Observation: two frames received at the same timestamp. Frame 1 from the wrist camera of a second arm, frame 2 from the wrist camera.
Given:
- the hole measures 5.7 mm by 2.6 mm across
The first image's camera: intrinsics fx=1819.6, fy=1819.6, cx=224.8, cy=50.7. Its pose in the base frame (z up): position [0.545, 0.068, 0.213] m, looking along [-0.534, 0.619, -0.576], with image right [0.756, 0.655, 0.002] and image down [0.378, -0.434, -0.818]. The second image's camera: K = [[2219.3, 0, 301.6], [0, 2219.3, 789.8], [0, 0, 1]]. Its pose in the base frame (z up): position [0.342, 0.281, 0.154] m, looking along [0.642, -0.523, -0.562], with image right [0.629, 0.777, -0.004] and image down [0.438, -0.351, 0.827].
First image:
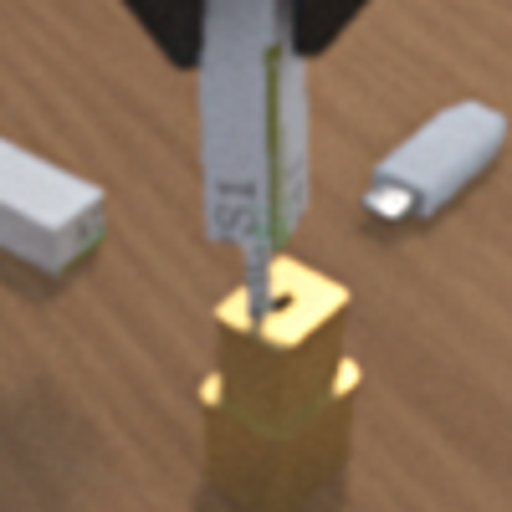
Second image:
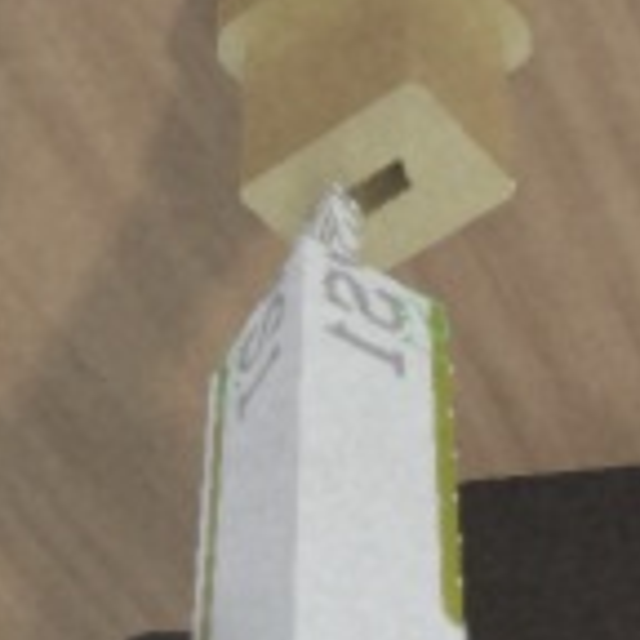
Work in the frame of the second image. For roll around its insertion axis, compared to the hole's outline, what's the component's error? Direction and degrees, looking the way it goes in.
Counterclockwise 21°
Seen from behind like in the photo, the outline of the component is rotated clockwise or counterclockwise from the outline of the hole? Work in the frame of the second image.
counterclockwise
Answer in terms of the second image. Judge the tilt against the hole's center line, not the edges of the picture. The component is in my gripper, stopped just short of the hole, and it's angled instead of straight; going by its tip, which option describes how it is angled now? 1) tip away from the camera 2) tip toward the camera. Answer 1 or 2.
1
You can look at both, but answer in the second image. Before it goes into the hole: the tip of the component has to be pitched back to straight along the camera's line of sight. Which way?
Toward the lens
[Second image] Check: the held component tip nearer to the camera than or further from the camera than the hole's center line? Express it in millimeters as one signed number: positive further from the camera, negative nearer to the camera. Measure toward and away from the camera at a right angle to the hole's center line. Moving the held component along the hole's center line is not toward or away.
2
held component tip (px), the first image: (261,311)
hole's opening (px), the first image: (281,303)
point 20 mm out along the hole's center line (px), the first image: (284,195)
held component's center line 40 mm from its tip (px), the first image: (252,59)
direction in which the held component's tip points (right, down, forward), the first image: [0.04, 0.90, 0.44]
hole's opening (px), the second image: (377,192)
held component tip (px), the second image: (328,217)
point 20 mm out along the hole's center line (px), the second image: (381,402)
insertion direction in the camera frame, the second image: [0.00, -0.83, 0.56]
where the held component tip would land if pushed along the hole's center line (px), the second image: (328,212)
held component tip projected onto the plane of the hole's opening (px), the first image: (261,314)
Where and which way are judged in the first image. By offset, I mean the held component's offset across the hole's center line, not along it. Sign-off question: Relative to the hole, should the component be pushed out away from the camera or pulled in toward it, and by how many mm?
Out away from the camera, 2 mm
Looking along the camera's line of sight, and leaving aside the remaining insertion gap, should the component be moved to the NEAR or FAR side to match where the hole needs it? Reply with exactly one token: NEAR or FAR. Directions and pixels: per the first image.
FAR
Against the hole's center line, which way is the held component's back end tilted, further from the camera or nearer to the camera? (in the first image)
further
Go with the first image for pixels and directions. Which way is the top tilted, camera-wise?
Away from the camera.
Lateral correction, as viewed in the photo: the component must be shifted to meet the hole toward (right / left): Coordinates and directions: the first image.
Right
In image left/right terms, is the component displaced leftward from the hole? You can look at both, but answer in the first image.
Yes
